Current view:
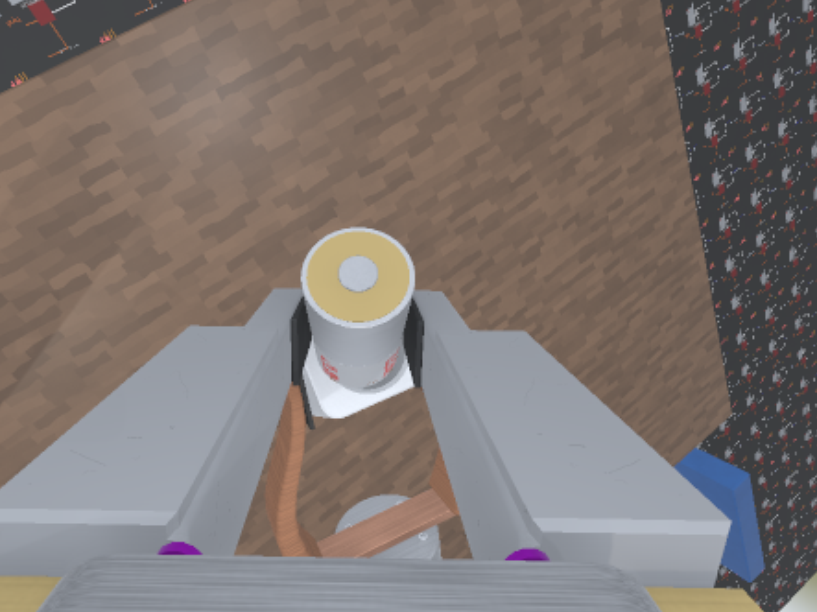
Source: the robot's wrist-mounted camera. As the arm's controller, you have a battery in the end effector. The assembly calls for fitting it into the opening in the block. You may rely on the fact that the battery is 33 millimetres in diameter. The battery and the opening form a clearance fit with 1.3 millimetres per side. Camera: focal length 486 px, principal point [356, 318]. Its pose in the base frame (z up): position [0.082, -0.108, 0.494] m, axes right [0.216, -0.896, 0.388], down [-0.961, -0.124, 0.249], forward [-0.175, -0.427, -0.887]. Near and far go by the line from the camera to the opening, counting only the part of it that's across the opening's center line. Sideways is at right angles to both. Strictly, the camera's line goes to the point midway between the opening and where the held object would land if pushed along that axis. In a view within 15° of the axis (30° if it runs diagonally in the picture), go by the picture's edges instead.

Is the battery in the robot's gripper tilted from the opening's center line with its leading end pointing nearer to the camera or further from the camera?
Further
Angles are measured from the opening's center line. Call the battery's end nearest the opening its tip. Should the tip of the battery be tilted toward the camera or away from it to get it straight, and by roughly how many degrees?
Toward the camera, 6°
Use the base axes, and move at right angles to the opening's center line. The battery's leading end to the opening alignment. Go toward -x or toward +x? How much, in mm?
+x, 2 mm
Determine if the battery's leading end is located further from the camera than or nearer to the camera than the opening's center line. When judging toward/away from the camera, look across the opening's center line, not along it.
Nearer
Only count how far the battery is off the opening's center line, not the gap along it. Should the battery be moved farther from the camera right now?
Yes
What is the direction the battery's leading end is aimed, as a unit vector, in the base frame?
[-0.55, -0.44, -0.71]
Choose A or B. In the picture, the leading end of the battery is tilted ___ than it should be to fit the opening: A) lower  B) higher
A
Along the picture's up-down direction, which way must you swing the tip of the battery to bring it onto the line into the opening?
Upward
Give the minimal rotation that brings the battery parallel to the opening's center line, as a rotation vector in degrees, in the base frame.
[14, -13, -3]
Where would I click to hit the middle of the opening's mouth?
[367, 346]
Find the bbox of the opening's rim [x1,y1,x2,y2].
[325, 305, 407, 389]
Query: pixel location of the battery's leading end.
[356, 348]
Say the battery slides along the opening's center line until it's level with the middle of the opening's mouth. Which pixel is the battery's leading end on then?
[352, 350]
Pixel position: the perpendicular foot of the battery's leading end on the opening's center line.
[371, 344]
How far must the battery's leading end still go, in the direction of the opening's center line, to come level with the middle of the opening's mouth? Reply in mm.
Unclear at this size: probably 0 to 20 mm. A closer look would settle it.
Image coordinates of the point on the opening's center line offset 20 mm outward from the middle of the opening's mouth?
[380, 340]
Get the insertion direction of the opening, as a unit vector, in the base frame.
[-0.39, -0.22, -0.90]
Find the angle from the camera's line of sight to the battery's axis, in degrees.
20 degrees
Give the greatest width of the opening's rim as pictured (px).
85 px
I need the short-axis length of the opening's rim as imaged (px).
80 px
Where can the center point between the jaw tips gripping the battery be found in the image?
[357, 316]
